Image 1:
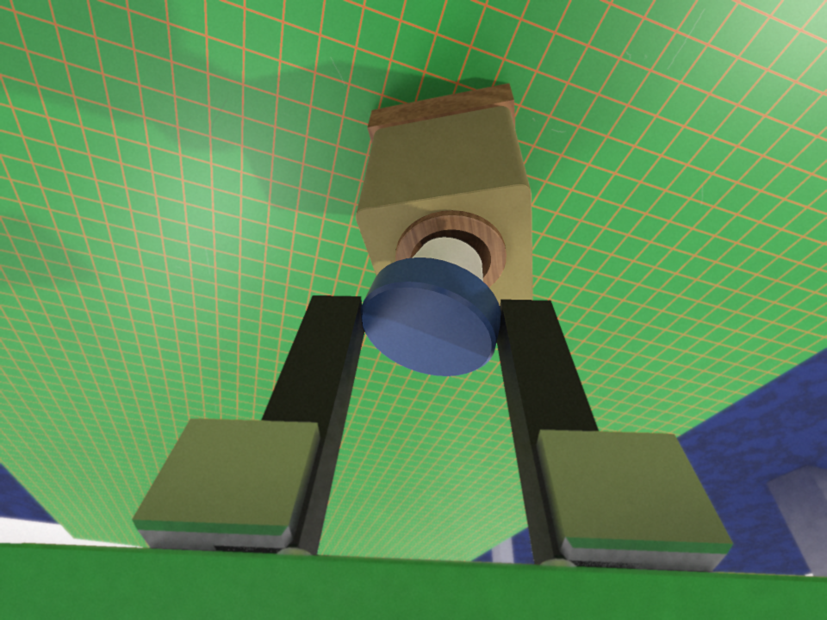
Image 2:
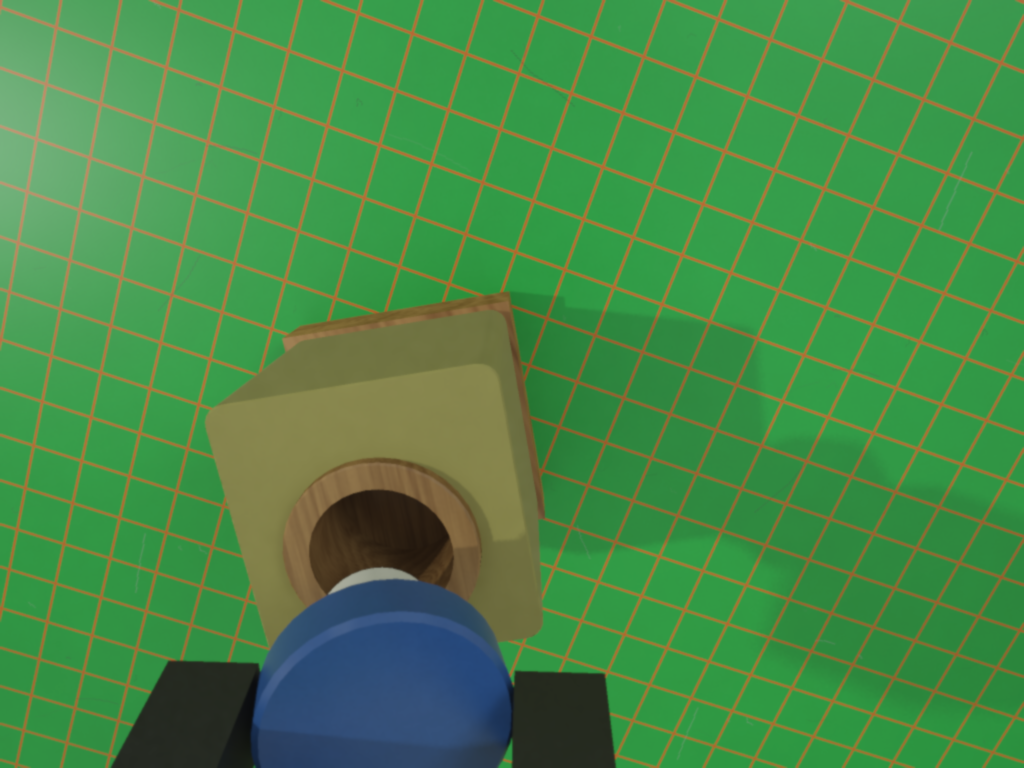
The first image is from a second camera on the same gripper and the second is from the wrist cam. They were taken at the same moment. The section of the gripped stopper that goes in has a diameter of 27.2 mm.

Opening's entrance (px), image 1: [450, 262]
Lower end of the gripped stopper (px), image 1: [449, 263]
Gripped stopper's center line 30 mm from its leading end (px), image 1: [425, 335]
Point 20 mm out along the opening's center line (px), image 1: [451, 304]
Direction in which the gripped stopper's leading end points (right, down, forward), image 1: [0.27, -0.72, 0.64]
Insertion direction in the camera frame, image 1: [0.04, -0.73, 0.68]
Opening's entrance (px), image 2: [381, 556]
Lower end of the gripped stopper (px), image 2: [377, 619]
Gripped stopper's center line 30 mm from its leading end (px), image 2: [389, 732]
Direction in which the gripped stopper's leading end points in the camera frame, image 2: [-0.22, -0.25, 0.94]
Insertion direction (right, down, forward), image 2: [0.01, -0.27, 0.96]
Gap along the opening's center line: 9 mm
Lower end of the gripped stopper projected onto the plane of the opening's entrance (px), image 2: [385, 591]
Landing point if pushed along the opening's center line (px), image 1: [449, 244]
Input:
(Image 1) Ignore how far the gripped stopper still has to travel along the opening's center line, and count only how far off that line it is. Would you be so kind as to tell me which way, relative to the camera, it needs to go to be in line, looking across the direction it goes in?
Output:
Away from the camera
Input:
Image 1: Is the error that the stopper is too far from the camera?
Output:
No
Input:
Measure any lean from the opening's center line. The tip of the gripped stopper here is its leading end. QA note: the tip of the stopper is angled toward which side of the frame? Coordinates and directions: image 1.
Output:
Right
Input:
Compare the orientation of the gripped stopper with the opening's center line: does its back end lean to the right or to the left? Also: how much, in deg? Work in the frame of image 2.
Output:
Right, 13 degrees
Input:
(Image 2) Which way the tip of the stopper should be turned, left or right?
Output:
It should be turned to the right.
